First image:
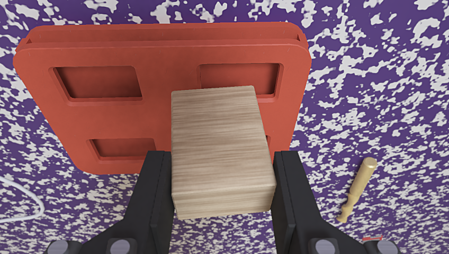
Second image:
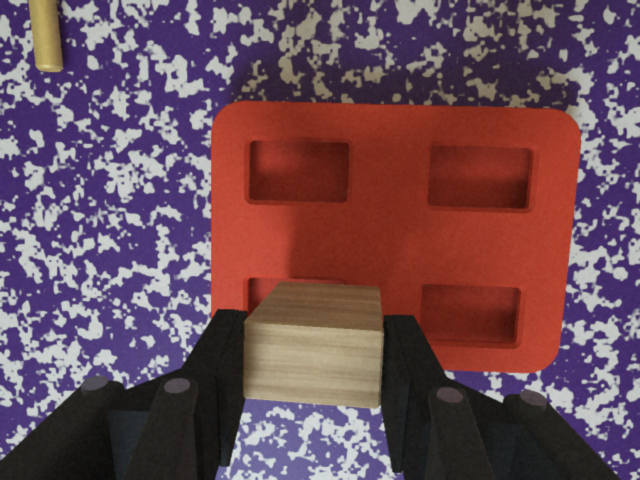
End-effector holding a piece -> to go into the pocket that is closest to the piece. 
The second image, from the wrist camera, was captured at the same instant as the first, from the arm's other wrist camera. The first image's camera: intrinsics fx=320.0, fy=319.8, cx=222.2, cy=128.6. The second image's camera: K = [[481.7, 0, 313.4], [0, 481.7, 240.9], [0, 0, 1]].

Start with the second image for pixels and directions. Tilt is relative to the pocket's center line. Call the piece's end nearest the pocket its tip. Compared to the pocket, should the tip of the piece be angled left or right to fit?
Left.

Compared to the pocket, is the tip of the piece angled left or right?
Right.

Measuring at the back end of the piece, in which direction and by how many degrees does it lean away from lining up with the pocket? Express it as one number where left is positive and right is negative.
+4°

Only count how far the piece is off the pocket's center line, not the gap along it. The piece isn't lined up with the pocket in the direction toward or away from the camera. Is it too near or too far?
Too near

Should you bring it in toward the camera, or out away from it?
Out away from it

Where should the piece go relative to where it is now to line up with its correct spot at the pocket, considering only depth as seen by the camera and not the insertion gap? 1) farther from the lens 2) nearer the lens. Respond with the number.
1

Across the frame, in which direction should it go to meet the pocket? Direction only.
left
